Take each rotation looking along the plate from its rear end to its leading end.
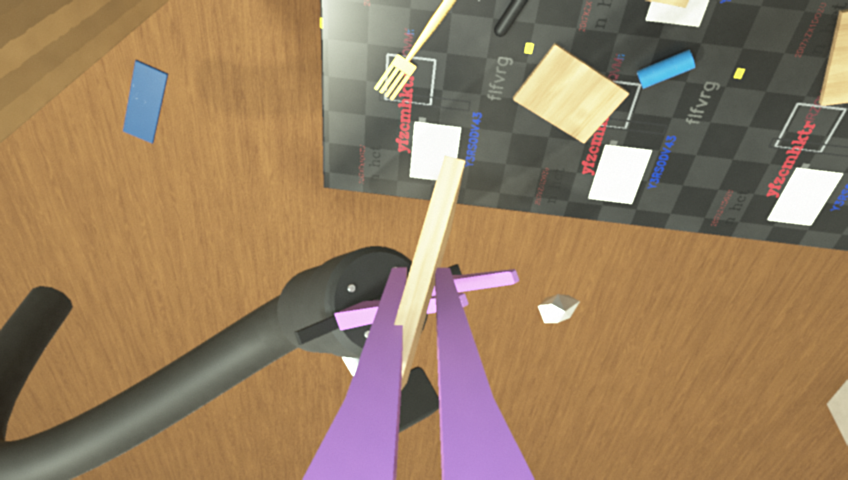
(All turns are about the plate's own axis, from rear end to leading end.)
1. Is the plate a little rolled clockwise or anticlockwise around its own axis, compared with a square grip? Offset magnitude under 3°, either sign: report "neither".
Clockwise
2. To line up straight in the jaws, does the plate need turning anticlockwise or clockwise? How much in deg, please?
16° anticlockwise
